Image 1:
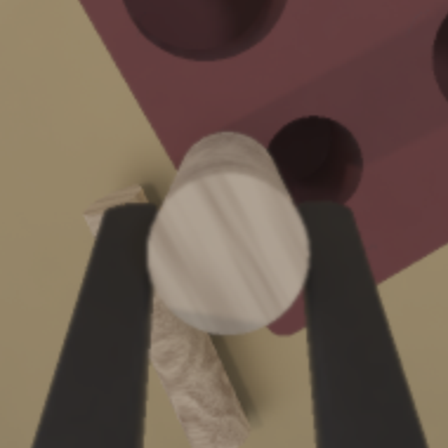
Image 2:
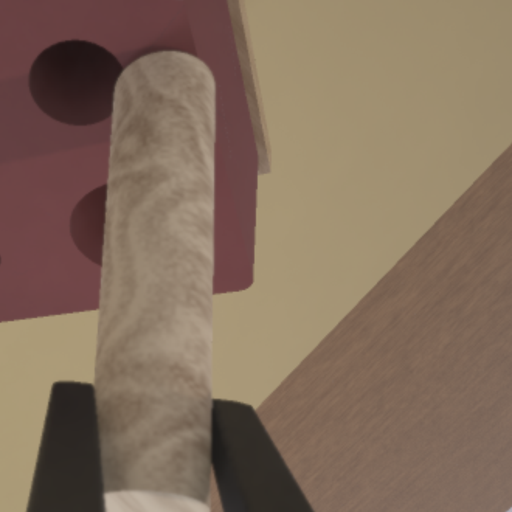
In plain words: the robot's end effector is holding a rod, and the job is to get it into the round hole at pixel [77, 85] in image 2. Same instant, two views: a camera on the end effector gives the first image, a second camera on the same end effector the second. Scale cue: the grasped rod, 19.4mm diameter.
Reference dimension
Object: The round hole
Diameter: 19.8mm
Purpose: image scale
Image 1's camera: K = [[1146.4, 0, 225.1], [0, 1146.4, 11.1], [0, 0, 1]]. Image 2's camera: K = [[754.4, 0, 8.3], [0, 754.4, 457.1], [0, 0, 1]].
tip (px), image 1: (227, 181)
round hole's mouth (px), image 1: (313, 165)
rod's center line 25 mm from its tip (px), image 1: (227, 196)
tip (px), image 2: (164, 93)
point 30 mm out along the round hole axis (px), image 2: (56, 199)
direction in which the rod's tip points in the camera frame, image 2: [0.10, -0.94, 0.34]
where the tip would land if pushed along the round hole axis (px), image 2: (164, 89)
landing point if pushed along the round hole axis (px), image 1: (227, 181)
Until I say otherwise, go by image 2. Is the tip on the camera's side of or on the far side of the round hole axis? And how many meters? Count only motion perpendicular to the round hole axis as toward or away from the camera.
0.0013 m to the camera's side
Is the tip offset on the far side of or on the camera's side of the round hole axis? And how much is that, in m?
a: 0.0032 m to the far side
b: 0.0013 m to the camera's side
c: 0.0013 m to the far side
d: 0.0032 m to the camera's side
b
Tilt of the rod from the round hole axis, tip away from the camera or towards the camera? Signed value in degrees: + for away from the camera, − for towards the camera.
-4
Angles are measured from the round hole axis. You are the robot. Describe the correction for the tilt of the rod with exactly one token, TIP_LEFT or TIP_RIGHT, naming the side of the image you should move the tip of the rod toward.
TIP_RIGHT
